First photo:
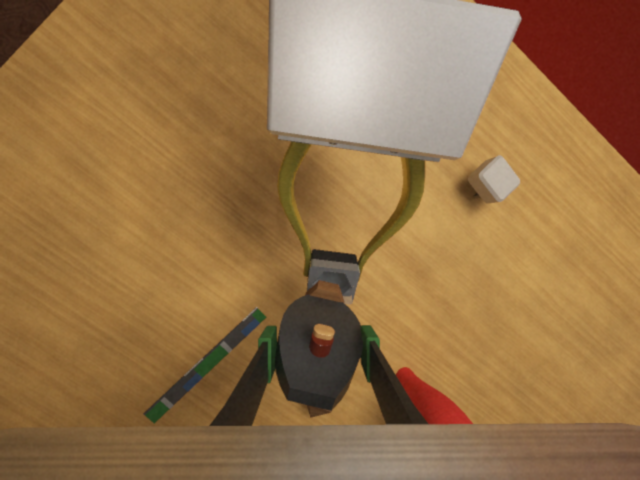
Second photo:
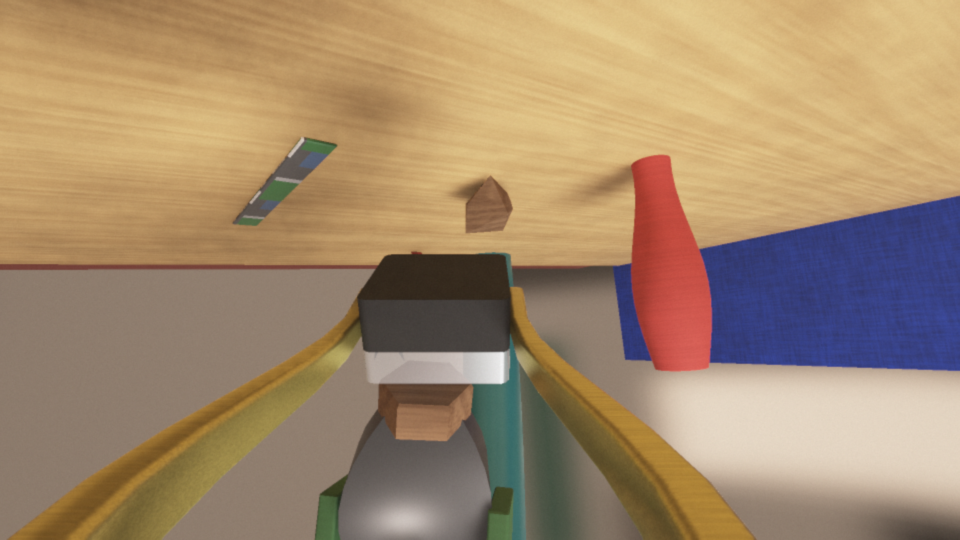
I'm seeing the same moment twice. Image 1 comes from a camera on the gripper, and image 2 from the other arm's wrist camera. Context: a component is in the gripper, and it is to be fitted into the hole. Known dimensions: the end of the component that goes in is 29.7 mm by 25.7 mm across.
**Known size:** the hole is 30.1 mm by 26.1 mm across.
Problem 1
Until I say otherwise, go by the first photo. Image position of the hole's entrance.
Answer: (332, 286)
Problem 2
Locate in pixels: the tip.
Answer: (325, 295)
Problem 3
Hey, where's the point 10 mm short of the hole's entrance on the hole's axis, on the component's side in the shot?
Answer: (332, 294)
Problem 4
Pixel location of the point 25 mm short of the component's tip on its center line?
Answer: (322, 318)
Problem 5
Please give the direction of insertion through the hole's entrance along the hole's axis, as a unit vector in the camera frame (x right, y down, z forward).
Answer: [0.01, -0.49, 0.87]
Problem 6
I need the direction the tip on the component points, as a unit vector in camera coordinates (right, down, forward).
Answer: [0.10, -0.41, 0.90]
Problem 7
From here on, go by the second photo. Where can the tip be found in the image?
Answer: (426, 381)
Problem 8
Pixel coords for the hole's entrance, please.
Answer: (443, 348)
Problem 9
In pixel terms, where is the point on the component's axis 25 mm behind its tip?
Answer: (422, 447)
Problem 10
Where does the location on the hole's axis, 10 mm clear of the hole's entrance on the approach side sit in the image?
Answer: (444, 376)
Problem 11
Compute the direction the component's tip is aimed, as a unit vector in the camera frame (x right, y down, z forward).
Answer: [0.10, -0.96, -0.27]
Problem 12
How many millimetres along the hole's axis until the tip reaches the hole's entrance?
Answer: 12 mm
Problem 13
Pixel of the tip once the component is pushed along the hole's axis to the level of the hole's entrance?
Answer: (424, 348)
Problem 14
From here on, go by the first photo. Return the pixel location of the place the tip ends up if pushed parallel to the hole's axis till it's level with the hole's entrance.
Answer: (325, 285)
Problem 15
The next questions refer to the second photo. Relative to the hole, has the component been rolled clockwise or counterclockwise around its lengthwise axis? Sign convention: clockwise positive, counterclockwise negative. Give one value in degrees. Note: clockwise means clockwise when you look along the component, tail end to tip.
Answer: 3.5
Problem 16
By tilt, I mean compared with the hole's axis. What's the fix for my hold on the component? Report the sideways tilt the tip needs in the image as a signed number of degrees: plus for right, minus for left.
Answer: -6.2°
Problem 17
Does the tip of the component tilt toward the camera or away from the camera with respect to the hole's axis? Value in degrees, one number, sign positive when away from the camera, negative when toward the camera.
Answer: 3.4
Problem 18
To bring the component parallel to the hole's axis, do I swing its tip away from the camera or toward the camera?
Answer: Toward
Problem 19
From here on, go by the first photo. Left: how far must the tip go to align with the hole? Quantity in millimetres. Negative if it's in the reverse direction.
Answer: -5
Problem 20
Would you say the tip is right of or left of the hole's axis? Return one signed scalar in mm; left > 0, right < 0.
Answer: 5
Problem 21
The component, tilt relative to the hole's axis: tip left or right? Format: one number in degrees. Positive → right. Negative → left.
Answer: 4.9
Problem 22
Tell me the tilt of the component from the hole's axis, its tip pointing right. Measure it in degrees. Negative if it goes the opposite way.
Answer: 4.9
